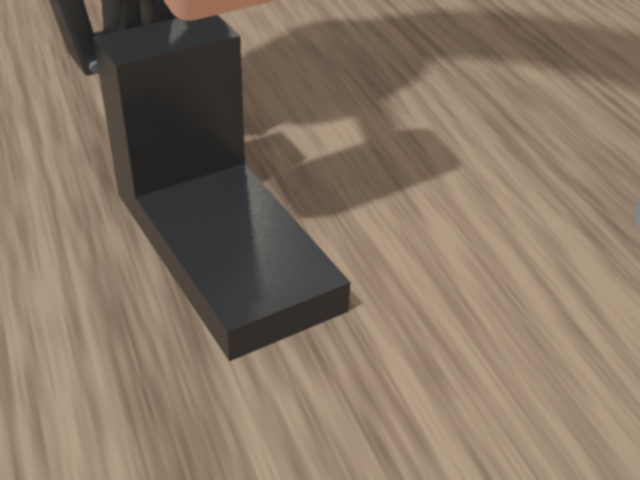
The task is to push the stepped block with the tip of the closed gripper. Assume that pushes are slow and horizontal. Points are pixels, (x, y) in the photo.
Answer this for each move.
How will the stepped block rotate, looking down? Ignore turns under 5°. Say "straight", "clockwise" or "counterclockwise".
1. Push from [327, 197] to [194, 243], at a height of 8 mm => clockwise
